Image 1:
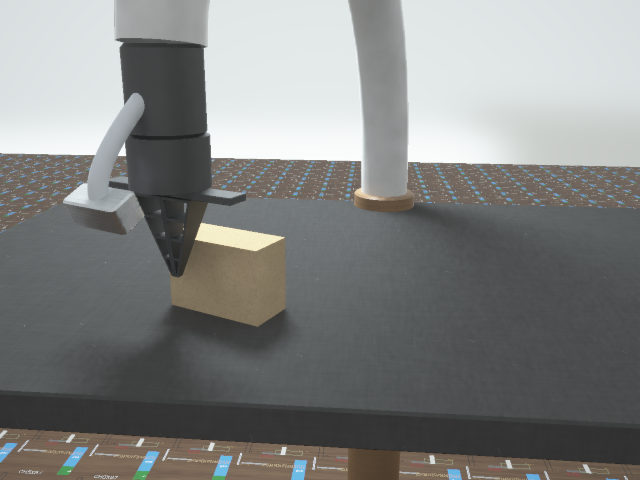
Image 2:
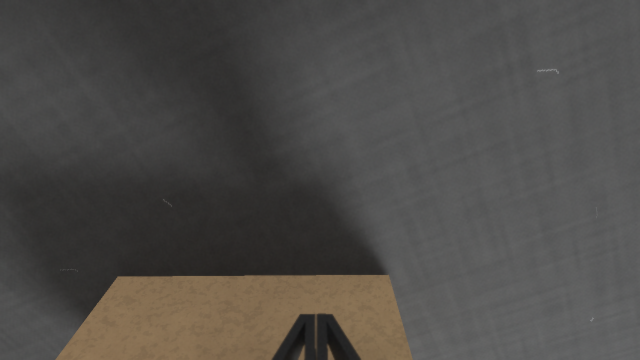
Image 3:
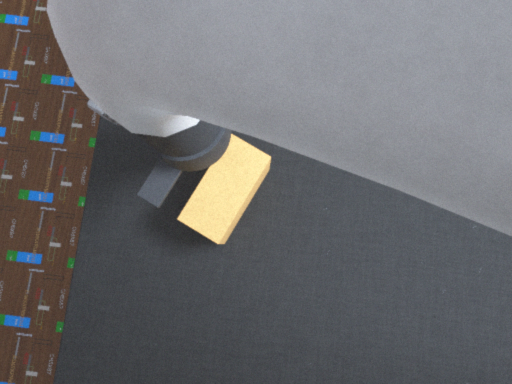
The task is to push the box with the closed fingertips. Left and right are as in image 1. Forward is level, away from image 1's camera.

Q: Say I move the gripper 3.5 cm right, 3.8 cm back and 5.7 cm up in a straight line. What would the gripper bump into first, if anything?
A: Nothing
